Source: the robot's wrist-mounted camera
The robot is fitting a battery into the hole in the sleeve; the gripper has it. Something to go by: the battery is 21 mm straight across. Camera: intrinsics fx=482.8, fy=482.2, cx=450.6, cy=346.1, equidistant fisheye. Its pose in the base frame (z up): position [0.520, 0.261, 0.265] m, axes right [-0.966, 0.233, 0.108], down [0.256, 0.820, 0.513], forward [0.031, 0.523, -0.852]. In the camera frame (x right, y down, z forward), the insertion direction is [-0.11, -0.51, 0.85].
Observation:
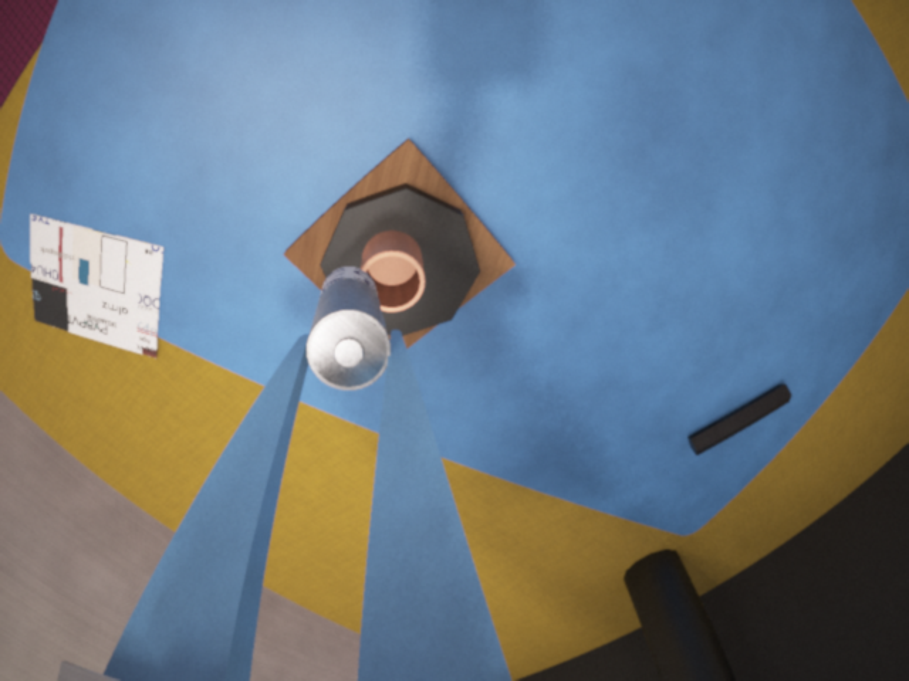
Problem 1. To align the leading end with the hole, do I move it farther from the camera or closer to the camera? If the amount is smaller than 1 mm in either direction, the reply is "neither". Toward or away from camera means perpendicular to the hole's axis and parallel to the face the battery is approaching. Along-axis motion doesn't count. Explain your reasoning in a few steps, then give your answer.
Leading end at [349, 293], hole at [391, 282]
Gap along the axis ≈ 2.4 mm
Pushed straight in, it lands at [349, 290]
Its miss has a component of 12.1 px farther from the camera
Scale that way ≈ 2.36 px/mm
Offset = 12.1 / 2.36 = 5.1 mm
Answer: Closer
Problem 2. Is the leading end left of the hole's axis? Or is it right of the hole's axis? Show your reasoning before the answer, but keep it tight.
Leading end at [349, 293], hole at [391, 282]
Gap along the axis ≈ 2.4 mm
Pushed straight in, it lands at [349, 290]
Its miss has a component of 41.4 px left
Scale that way ≈ 2.58 px/mm
Offset = 41.4 / 2.58 = 16.0 mm
Answer: Left
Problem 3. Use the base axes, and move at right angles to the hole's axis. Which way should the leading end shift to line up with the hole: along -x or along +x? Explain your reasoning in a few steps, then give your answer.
Move right ≈ 16.1 mm, along [-0.92, 0.39, 0.00]
Move farther from the camera ≈ -5.1 mm, along [0.39, 0.92, 0.00]
x: 16.1 × -0.92 + -5.1 × 0.39 = -16.8 mm
Answer: -x
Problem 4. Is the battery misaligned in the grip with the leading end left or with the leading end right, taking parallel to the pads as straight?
Left
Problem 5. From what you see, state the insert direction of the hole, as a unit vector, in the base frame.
[0.00, 0.00, -1.00]
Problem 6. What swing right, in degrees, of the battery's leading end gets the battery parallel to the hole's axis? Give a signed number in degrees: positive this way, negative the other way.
+3
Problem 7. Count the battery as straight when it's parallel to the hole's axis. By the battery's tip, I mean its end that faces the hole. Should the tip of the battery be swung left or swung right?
It should be swung right.
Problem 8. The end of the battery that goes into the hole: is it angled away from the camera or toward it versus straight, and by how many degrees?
Away from the camera, 13°
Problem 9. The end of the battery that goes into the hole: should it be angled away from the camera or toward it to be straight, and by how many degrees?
Toward the camera, 13°
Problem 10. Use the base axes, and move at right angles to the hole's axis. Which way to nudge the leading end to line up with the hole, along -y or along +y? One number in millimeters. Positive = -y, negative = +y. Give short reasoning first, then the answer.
Move right ≈ 16.1 mm, along [-0.92, 0.39, 0.00]
Move farther from the camera ≈ -5.1 mm, along [0.39, 0.92, 0.00]
y: 16.1 × 0.39 + -5.1 × 0.92 = 1.6 mm
Answer: -1.6
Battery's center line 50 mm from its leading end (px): [348, 329]
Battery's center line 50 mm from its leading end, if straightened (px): [336, 364]
